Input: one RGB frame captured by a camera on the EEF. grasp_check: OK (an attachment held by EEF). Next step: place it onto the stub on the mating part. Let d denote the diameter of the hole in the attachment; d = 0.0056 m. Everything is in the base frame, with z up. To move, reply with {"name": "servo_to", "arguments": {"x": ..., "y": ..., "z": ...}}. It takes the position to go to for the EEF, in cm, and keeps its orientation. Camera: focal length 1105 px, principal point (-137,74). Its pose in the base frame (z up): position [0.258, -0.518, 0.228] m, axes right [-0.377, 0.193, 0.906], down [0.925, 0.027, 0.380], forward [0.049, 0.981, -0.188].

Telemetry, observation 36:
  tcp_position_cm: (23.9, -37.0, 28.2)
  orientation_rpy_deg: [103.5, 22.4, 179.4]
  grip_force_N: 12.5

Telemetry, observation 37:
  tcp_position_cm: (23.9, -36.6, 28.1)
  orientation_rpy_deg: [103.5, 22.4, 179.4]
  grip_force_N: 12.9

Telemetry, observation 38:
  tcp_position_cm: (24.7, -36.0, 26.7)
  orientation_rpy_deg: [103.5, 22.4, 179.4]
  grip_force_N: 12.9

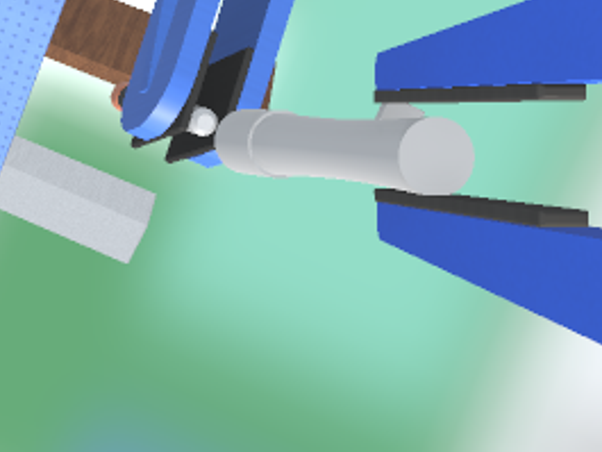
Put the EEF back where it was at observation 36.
{"name": "servo_to", "arguments": {"x": 23.9, "y": -37.0, "z": 28.2}}
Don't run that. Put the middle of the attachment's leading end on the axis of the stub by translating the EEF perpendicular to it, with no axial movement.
{"name": "servo_to", "arguments": {"x": 24.6, "y": -36.0, "z": 26.6}}
